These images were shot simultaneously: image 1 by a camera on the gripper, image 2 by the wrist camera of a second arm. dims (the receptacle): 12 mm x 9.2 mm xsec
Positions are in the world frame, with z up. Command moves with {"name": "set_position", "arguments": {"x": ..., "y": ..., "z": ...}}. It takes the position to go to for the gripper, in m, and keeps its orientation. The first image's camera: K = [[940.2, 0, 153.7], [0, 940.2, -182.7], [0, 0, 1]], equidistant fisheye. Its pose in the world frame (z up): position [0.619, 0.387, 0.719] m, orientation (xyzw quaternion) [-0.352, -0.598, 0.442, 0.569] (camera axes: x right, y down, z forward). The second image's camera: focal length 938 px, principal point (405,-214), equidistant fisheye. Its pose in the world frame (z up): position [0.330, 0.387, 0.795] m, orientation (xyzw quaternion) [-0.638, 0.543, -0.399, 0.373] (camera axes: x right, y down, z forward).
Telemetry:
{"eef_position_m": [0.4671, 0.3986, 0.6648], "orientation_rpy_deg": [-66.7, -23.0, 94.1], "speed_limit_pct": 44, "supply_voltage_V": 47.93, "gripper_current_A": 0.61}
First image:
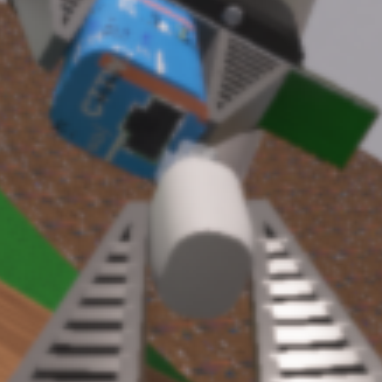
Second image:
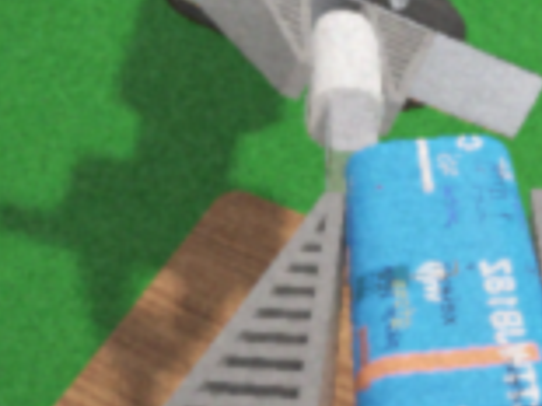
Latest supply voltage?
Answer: 47.93 V
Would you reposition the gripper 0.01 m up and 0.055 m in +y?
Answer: {"name": "set_position", "arguments": {"x": 0.4671, "y": 0.4536, "z": 0.6748}}
